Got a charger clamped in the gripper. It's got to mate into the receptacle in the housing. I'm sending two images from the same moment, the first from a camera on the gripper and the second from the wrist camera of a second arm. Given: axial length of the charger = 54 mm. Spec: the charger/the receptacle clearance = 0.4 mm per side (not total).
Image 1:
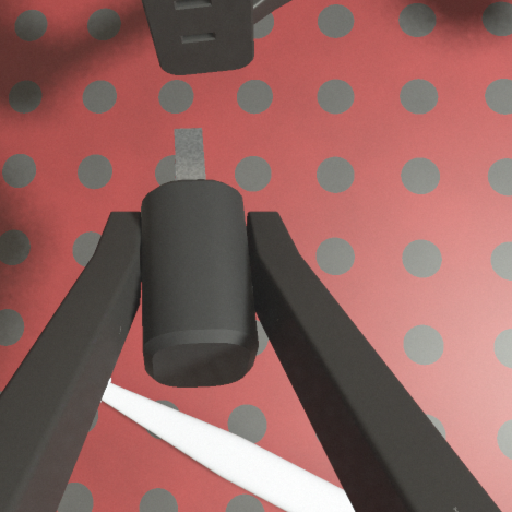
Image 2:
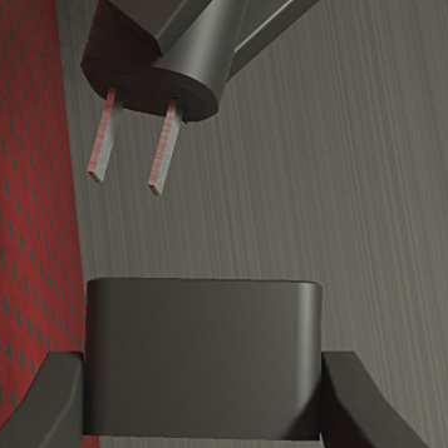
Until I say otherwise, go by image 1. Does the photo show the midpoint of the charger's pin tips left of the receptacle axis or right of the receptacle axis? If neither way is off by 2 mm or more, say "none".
left
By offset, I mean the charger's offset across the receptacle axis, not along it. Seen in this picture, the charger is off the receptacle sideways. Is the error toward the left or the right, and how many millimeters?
Toward the left, 3.5 mm
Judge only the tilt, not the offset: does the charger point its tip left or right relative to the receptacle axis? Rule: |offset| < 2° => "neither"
neither
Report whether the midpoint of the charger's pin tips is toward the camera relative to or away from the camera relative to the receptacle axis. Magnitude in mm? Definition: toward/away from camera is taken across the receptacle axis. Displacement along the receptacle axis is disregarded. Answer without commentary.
17.6 mm away
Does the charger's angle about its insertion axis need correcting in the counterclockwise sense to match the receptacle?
Yes.
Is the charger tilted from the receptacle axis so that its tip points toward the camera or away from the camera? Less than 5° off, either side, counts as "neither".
away
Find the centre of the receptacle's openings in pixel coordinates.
(195, 21)
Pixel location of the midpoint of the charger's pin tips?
(187, 146)
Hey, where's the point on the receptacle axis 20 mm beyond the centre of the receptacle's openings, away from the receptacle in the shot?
(200, 103)
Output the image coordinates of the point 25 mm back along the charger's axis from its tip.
(193, 238)
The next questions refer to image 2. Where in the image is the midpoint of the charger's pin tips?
(124, 184)
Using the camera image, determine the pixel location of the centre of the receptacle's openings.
(208, 289)
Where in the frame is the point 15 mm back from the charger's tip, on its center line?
(143, 113)
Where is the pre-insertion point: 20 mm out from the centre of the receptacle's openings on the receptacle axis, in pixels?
(210, 187)
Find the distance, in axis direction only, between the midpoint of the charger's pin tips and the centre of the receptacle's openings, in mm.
21.7
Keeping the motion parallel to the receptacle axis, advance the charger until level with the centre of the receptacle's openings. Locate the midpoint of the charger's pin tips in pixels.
(121, 292)
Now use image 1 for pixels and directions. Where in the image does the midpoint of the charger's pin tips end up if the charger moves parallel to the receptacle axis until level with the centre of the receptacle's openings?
(183, 65)
